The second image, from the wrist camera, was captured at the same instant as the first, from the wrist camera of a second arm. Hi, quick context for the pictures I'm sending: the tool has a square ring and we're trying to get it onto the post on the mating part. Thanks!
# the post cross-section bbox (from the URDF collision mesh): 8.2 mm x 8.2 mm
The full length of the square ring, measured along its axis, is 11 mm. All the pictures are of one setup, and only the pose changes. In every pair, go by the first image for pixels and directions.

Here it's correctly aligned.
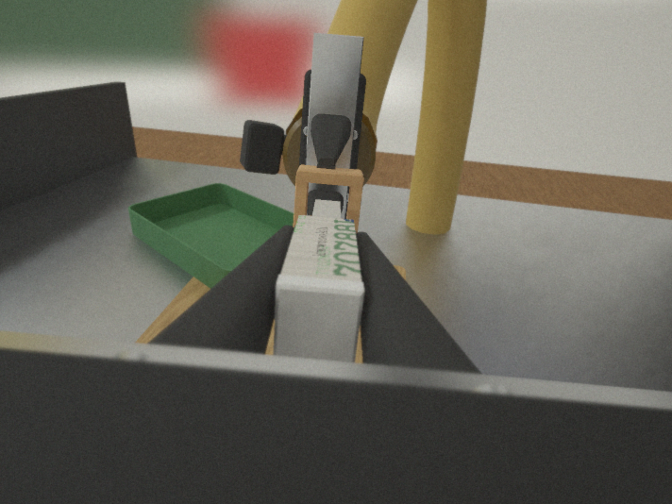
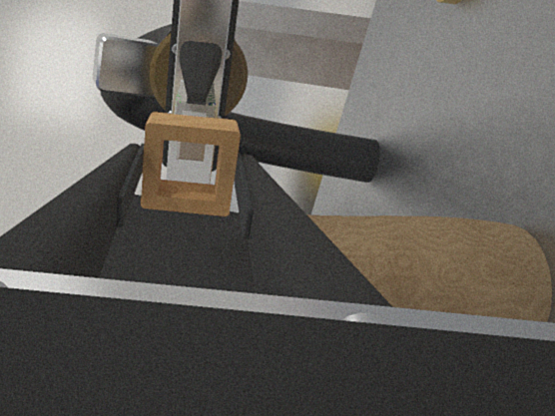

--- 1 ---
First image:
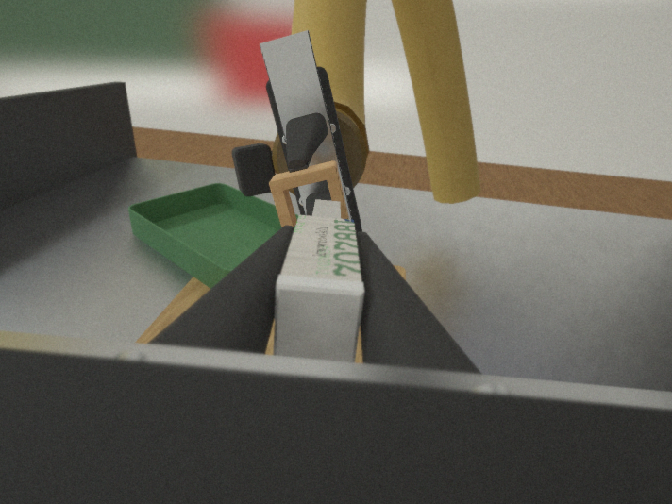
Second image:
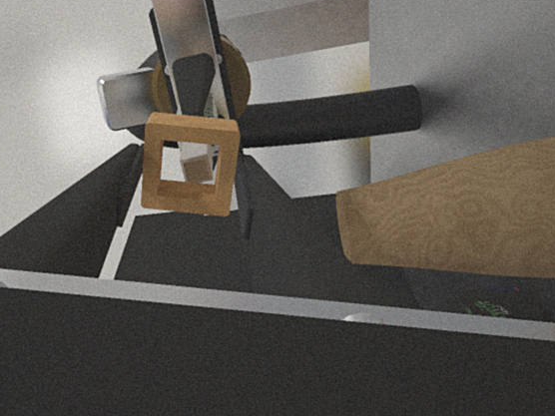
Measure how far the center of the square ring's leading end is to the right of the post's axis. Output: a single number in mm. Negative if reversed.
-5.8
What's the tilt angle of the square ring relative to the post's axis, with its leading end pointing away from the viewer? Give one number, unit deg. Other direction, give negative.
0
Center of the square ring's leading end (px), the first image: (310, 206)
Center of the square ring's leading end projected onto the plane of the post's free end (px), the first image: (309, 208)

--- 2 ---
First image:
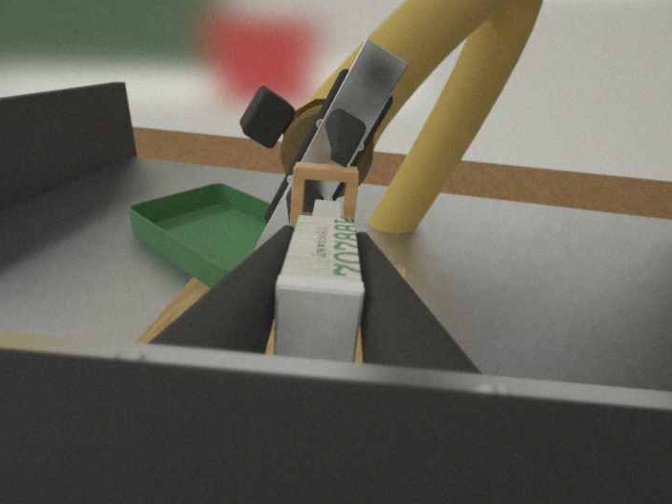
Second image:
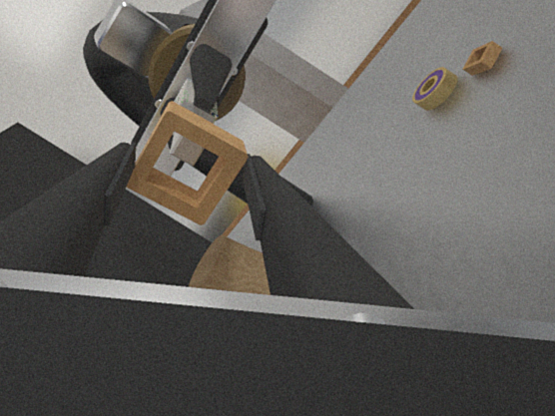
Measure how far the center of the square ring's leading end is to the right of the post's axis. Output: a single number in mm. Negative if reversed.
-1.5
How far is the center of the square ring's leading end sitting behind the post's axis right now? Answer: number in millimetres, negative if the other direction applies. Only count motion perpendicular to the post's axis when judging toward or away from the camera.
-0.5
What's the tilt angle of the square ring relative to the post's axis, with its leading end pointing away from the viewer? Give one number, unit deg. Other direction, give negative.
0
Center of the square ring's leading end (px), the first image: (323, 201)
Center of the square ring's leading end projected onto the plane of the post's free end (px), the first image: (322, 209)

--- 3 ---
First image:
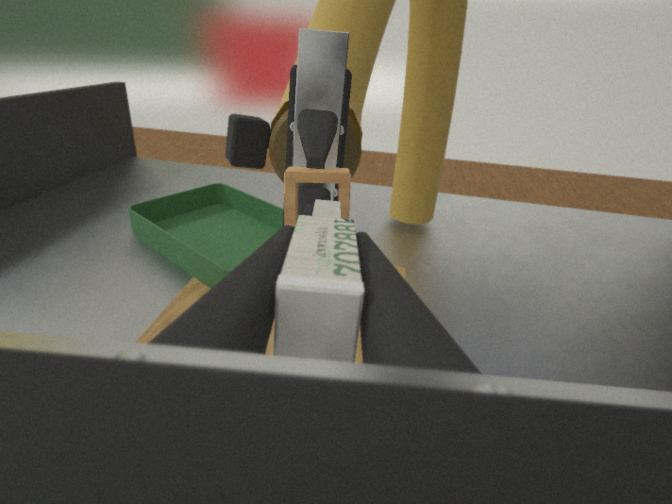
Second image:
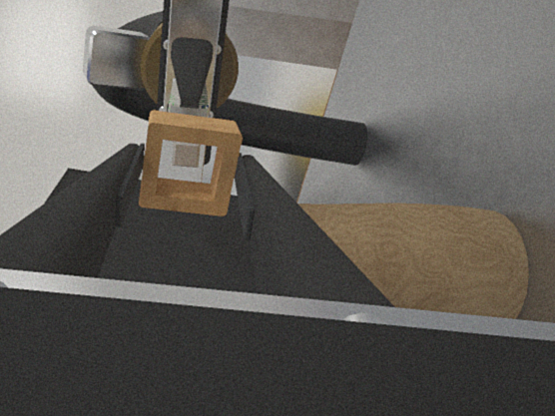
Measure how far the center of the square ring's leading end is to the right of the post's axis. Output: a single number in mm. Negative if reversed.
-3.7
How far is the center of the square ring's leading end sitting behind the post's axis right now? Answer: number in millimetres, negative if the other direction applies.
0.5
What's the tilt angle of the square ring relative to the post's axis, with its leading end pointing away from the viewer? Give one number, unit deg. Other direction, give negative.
-3
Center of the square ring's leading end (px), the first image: (316, 204)
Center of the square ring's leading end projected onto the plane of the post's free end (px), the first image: (315, 211)
